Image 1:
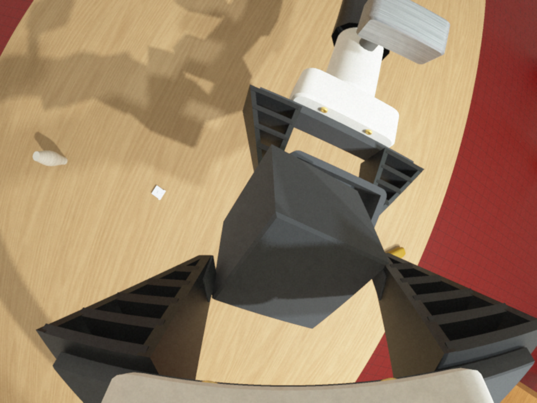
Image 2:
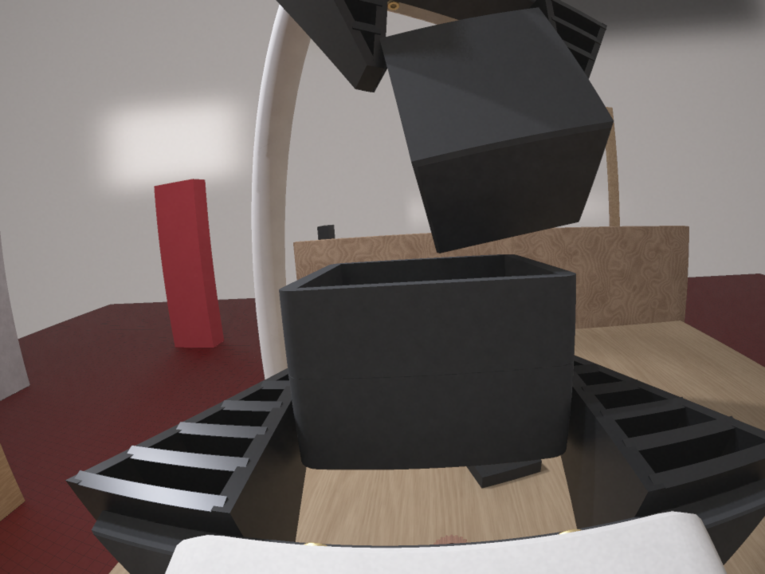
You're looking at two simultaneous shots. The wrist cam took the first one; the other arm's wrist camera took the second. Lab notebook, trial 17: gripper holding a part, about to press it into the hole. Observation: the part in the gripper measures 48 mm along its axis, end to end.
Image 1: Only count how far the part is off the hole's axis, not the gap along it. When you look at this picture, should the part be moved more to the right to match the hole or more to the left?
right

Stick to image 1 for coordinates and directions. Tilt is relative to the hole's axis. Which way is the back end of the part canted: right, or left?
It's canted left.

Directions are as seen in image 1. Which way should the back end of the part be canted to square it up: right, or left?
It should be canted right.

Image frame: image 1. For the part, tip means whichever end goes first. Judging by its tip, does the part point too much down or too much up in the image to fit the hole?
up

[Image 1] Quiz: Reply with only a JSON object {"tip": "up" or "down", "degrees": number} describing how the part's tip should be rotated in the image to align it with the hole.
{"tip": "down", "degrees": 30}

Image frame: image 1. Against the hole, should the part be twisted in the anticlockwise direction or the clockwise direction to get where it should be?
anticlockwise

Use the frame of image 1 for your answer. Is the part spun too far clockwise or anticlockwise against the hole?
clockwise

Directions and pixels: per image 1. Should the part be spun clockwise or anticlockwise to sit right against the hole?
anticlockwise

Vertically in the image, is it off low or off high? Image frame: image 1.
High

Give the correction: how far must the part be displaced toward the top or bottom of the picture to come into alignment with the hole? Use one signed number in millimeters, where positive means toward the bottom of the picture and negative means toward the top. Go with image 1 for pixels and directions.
+11 mm

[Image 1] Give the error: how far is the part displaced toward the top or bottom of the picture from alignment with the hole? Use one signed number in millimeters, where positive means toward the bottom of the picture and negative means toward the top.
-11 mm

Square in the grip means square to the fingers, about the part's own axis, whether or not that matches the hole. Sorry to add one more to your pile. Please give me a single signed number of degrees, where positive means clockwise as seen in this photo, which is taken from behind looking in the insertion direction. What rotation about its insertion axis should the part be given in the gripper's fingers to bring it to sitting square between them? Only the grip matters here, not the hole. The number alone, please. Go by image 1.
-33

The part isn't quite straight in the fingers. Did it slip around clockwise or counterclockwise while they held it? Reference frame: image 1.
It slipped around clockwise, 33 degrees.
